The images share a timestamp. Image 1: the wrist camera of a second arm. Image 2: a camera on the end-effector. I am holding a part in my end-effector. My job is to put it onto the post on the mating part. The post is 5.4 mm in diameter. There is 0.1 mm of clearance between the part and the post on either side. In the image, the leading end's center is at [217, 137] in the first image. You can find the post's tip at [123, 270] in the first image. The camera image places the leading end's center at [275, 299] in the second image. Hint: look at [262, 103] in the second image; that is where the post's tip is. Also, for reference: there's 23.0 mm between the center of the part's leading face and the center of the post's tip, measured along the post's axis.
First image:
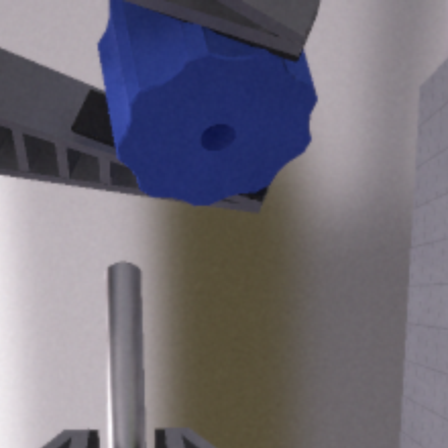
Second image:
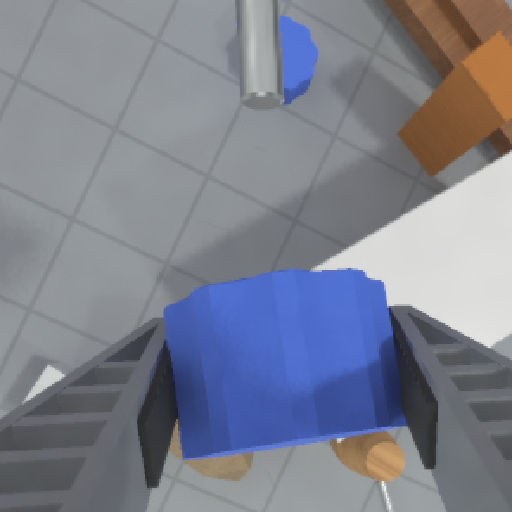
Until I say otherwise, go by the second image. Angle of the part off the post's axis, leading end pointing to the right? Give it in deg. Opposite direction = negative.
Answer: -5

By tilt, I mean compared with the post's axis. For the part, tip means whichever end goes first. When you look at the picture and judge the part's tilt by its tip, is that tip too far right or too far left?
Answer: The tip is too far left.

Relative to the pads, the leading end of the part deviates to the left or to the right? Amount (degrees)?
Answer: left, 5 deg

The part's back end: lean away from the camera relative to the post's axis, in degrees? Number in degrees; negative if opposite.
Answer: -7

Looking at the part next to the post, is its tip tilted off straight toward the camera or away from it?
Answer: Its tip is tilted off away from the camera.

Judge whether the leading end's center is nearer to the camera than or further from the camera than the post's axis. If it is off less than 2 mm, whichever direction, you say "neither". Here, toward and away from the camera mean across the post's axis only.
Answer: further

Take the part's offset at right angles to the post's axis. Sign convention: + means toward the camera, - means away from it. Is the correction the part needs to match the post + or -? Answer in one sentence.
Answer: The correction is +.
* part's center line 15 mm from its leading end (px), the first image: [201, 64]
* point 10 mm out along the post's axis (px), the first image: [121, 210]
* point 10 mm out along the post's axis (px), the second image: [267, 183]
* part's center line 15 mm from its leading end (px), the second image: [290, 400]
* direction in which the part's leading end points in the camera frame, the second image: [-0.16, -0.98, 0.10]
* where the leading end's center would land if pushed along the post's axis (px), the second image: [266, 143]
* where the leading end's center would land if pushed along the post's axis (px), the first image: [225, 269]

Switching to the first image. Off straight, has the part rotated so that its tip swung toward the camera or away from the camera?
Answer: Toward the camera
